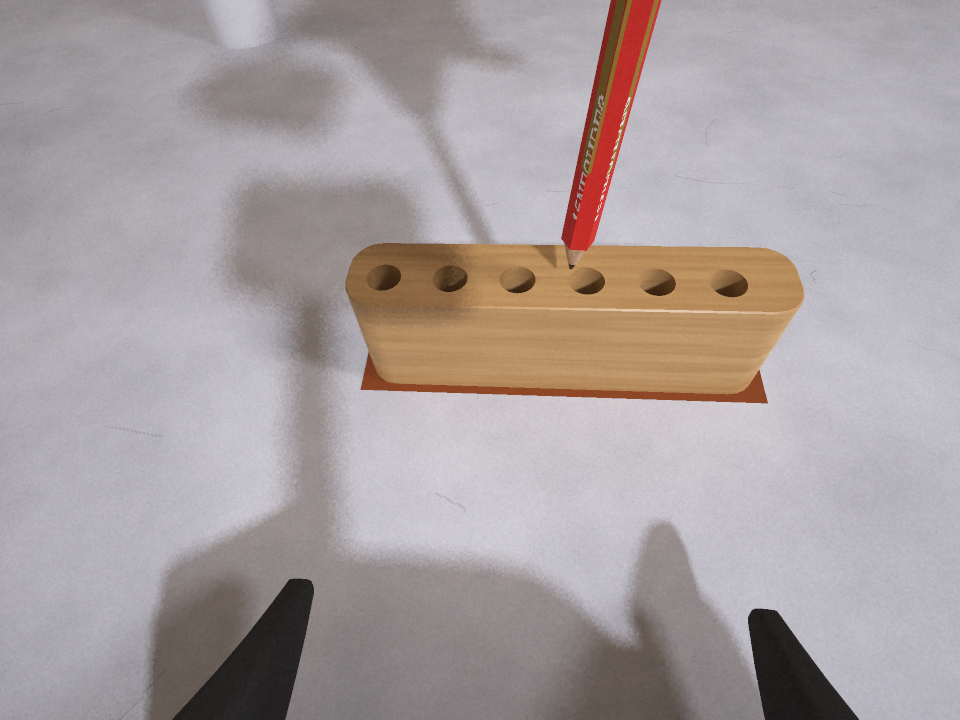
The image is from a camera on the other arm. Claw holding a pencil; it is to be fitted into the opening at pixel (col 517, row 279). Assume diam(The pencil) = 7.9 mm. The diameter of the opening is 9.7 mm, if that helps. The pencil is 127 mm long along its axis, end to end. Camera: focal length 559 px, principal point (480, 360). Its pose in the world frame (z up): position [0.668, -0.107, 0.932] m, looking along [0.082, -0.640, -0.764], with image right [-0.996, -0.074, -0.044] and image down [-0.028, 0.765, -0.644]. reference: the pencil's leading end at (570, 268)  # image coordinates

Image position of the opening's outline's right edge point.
(535, 280)
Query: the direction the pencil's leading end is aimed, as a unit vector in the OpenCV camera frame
[-0.03, 0.54, 0.84]
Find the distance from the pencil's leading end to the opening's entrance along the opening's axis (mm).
7.5 mm
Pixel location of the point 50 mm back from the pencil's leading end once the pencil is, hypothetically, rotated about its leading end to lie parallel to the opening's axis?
(593, 74)
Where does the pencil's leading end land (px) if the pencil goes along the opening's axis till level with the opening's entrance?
(568, 288)
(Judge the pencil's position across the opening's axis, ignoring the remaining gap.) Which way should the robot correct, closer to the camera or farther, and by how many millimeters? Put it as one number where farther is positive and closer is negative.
+2.1 mm
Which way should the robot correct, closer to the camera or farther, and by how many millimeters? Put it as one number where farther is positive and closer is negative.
+2.1 mm
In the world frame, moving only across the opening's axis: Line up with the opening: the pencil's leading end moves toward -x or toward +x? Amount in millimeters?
+x, 13.5 mm
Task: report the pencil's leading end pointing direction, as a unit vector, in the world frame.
[0.08, -0.13, -0.99]
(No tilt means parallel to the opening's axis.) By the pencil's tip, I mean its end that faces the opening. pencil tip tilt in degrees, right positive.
-5
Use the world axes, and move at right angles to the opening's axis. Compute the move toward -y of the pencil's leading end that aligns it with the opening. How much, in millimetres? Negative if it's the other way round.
2.7
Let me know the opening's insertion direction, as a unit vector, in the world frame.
[0.00, -0.10, -0.99]
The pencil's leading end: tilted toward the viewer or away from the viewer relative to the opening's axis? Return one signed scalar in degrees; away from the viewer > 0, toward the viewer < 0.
1
